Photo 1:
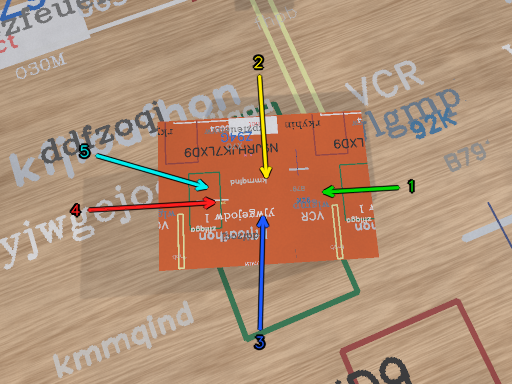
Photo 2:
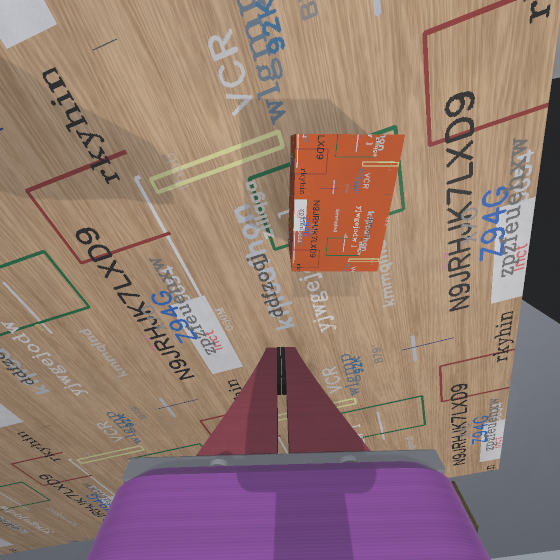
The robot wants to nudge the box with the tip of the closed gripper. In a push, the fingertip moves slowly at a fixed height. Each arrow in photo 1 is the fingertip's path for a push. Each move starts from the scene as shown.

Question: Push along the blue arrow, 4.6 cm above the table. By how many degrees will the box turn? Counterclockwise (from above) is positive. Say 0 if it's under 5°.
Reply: 0

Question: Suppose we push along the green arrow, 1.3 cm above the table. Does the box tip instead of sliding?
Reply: No.

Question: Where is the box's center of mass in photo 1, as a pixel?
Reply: [262, 200]
